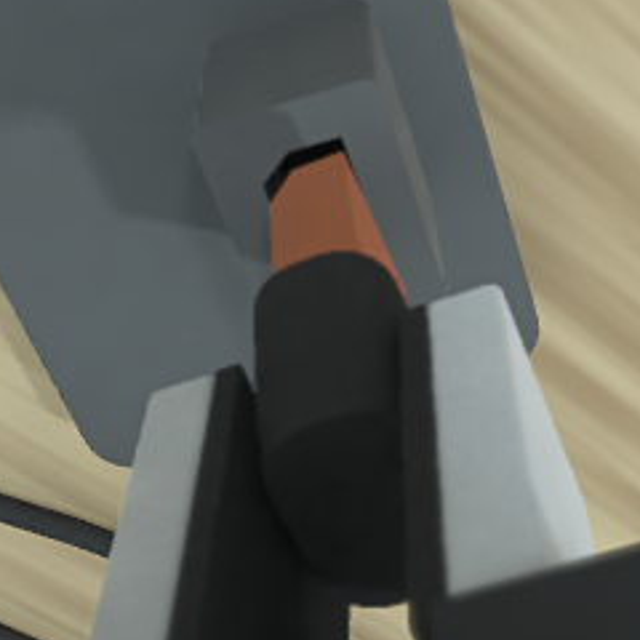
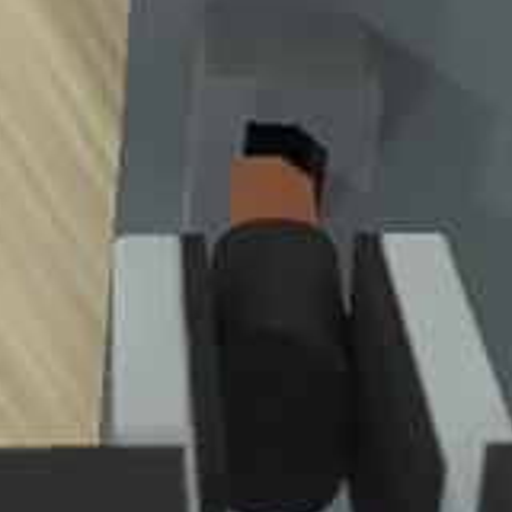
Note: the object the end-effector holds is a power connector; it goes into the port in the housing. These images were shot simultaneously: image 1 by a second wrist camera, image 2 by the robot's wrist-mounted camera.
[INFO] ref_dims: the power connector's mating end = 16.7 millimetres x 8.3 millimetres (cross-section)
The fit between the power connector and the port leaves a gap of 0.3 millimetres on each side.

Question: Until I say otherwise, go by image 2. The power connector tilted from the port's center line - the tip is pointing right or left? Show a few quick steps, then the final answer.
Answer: Tip at (269, 228)
30 mm back along its center line: (275, 378)
If it were straight, that would be at (288, 391)
The difference has a component of 11.3 px left
At about 11.42 px/mm, that's 11.3 / 11.42 = 1.0 mm
Its rear end leans asin(1.0 / 30) = 2° that way, so its tip points right
So: right
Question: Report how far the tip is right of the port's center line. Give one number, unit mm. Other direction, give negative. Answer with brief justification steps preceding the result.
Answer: Tip at (269, 228), port at (279, 197)
Gap along the axis ≈ 5.2 mm
Pushed straight in, it lands at (267, 205)
Its miss has a component of 13.3 px left
Scale that way ≈ 9.28 px/mm
Offset = 13.3 / 9.28 = 1.4 mm
So: -1.4
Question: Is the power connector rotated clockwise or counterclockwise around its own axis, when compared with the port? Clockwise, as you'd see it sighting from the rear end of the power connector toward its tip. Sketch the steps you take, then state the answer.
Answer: Across its tip, its midline runs from (230, 227) to (309, 229)
Matched to the port, that would run from (230, 224) to (309, 232)
So it's rolled about 4° counterclockwise
So: counterclockwise
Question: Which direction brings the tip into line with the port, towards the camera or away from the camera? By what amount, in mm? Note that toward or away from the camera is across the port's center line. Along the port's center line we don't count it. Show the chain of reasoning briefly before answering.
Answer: Image 2: tip at (269, 228), port at (279, 197)
Image 1: tip at (333, 236), port at (324, 223)
Let g be the gap along the axis, d the offset away from image 2's camera, and s the offset to the right in image 2
s ≈ -1.4 mm
In image 2 it looks 3.2 mm out along the axis: 0.46 g + 0.89 d + 0.01 s = 3.2
In image 1 it looks 1.3 mm out along the axis: 0.5 g - 0.76 d + 0.42 s = 1.3
Solving: g = 5.2 mm, d = 0.9 mm
So: 0.9 mm towards
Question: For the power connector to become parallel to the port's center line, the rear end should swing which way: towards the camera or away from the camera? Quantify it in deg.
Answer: 3 deg away
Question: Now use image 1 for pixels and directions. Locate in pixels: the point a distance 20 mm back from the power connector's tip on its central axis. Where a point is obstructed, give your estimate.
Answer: (350, 363)
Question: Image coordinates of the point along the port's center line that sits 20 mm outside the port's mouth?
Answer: (327, 338)
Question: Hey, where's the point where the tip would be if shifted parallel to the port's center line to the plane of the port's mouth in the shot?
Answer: (332, 210)
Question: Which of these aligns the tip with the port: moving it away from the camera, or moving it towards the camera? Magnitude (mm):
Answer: 1.5 mm away
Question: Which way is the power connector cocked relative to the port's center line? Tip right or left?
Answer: left
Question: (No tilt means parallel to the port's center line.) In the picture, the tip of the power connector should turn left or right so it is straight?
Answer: right
